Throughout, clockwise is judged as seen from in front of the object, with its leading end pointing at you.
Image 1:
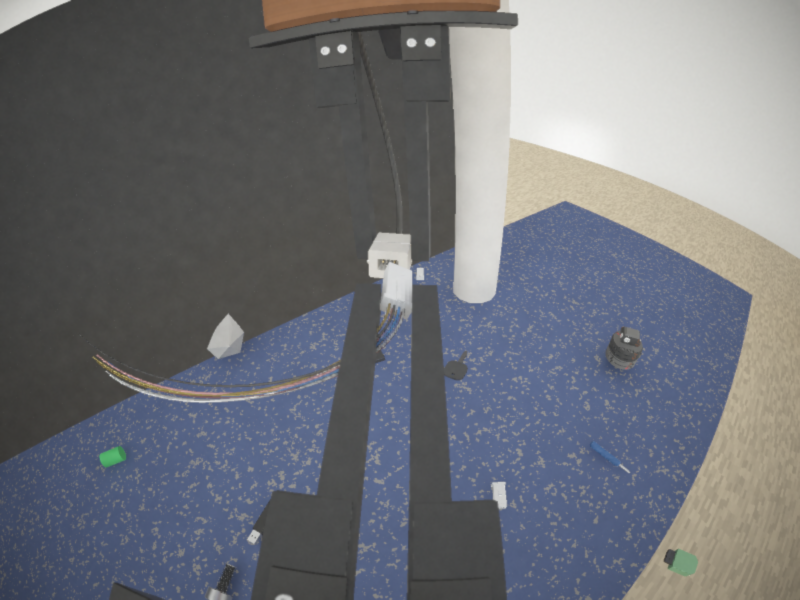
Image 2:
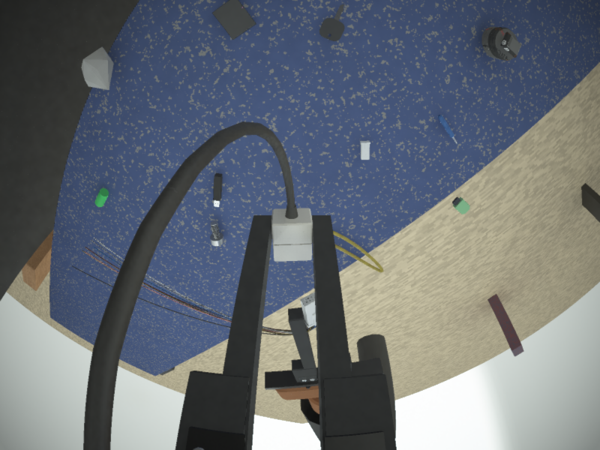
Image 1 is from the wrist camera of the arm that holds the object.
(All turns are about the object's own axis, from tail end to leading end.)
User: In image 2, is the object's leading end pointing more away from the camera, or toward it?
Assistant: toward
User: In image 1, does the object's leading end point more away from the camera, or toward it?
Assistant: away
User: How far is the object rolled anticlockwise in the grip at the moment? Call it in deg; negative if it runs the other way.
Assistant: 24
